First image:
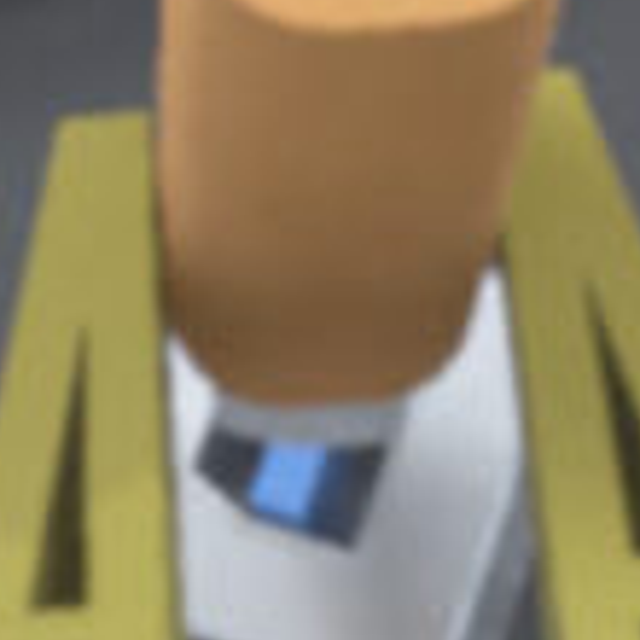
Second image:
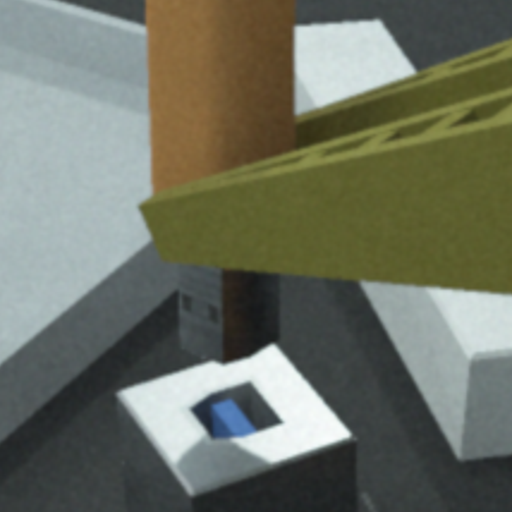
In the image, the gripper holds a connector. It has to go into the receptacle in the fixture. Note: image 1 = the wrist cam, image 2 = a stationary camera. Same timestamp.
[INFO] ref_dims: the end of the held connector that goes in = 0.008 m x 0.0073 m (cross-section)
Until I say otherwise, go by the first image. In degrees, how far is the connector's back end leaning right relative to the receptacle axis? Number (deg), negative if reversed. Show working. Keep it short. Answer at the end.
Tip at (298, 353)
30 mm back along its center line: (344, 37)
If it were straight, that would be at (259, 77)
The difference has a component of 90.3 px right
At about 31.35 px/mm, that's 90.3 / 31.35 = 2.9 mm
Its back end leans asin(2.9 / 30) = 6° that way, so its tip points left
=> +6
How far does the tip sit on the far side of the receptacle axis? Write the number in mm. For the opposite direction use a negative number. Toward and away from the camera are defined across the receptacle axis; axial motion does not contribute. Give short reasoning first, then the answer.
The first image: tip at (298, 353), receptacle at (299, 434)
The second image: tip at (225, 344), receptacle at (234, 413)
Let g be the gap along the axis, d the offset away from the first image's camera, and s the offset to the right in the first image
s ≈ 0.5 mm
In the first image it looks 3.1 mm out along the axis: 0.28 g + 0.96 d - 0.01 s = 3.1
In the second image it looks 6.9 mm out along the axis: 0.79 g + 0.39 d + 0.47 s = 6.9
Solving: g = 8.0 mm, d = 0.9 mm
=> +0.9
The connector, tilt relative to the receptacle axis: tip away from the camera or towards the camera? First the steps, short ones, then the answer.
If it were straight, the connector would be seen about 17° from end-on
It's seen about 20° from end-on
Its back end leans 20 - 17 = 3° away from the camera, so its tip points towards the camera
=> Towards
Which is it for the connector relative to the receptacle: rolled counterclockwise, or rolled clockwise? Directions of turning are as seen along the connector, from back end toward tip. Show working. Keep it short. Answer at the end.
Across its tip, its midline runs from (207, 359) to (390, 347)
Matched to the receptacle, that would run from (211, 324) to (386, 383)
So it's rolled about 24° counterclockwise
=> Counterclockwise
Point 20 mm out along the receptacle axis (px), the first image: (276, 284)
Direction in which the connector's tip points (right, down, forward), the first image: [0.03, 0.32, 0.95]
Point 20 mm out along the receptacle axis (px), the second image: (224, 249)
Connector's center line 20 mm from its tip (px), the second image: (222, 164)
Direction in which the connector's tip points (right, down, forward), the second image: [-0.01, 0.90, 0.44]
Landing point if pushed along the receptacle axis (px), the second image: (229, 407)
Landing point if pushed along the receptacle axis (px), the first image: (306, 410)
